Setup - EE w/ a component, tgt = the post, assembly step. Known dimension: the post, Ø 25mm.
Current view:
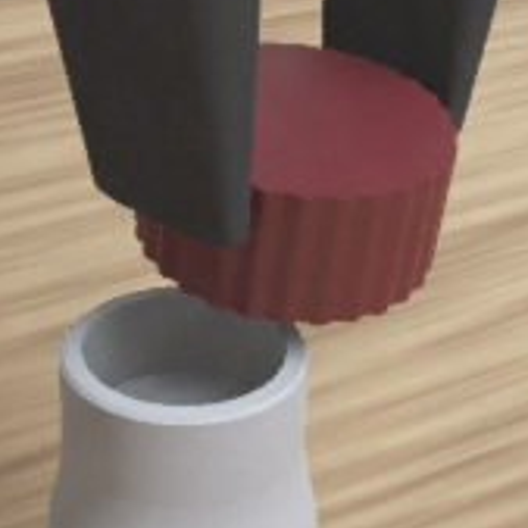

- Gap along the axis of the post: 6.8 mm
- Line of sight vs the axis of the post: 57.1 deg
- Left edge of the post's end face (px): (64, 343)
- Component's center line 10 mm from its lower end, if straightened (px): (287, 146)
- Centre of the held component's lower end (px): (283, 233)
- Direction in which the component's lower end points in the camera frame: [-0.11, 0.84, 0.53]

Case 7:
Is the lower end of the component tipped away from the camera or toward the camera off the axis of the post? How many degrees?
5.3 deg away

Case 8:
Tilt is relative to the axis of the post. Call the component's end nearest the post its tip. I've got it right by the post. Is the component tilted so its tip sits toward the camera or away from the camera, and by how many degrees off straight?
Tip away from the camera, 5.3°
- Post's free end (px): (184, 346)
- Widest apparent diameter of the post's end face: 240 px
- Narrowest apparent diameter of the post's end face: 131 px
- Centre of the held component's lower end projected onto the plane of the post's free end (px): (281, 289)

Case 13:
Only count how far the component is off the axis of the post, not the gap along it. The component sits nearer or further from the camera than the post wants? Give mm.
Further, 11.9 mm.

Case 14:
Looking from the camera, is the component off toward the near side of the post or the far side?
Far side

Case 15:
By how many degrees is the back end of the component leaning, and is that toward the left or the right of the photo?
4.9°, toward the right.

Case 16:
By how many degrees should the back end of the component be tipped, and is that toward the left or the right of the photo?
4.9°, toward the left.
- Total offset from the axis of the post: 15.4 mm
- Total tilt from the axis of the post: 7.3 deg
